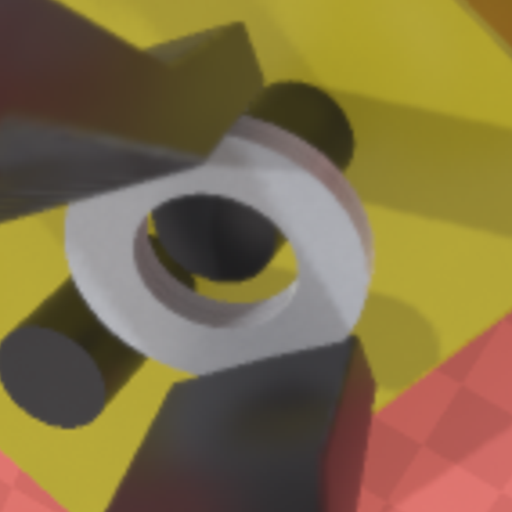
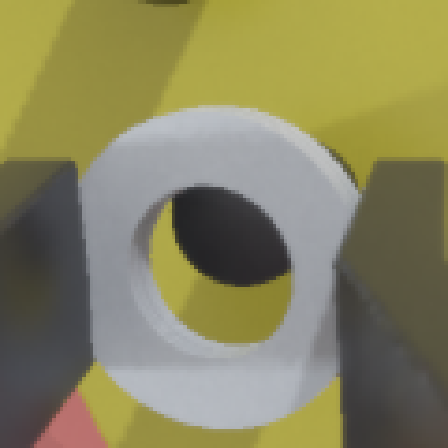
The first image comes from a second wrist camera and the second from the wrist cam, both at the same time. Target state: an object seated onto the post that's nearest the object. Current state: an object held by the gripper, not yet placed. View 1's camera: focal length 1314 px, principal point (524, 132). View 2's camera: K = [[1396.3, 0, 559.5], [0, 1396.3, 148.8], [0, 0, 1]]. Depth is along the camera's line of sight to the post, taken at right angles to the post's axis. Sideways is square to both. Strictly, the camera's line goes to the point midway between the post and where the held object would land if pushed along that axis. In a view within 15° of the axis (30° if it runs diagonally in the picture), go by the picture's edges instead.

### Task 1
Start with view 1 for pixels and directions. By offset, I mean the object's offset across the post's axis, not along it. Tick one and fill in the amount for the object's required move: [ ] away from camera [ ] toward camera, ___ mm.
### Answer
Away from camera, 4 mm
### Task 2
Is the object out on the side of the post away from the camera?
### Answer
No
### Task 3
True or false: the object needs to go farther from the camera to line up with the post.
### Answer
True
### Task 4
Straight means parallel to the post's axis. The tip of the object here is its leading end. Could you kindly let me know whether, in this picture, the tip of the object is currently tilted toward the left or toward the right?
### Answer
The tip is tilted toward the left.
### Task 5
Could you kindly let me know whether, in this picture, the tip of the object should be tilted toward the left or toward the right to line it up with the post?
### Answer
The tip should be tilted toward the right.
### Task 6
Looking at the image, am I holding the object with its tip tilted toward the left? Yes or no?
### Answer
Yes
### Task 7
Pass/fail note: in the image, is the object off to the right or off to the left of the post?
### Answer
Off to the right
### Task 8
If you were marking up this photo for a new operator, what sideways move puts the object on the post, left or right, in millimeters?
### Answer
Left, 2 mm
